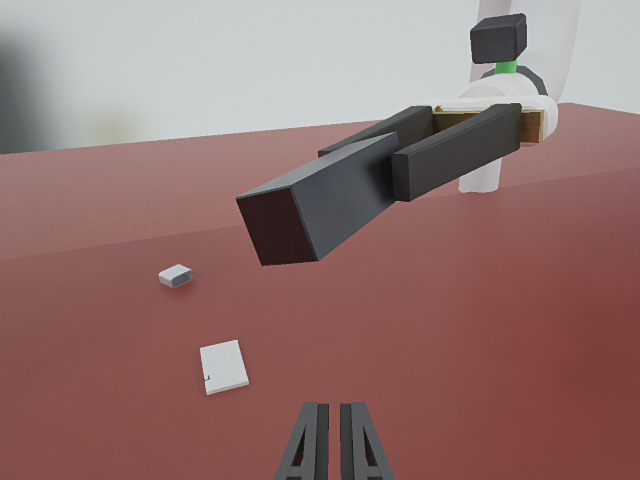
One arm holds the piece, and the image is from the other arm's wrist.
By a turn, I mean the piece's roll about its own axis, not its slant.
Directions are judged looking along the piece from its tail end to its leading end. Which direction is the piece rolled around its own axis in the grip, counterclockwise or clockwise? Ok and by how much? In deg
clockwise, 13.1 degrees
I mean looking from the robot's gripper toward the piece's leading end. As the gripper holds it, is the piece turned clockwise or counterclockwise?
clockwise
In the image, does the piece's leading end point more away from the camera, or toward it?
toward
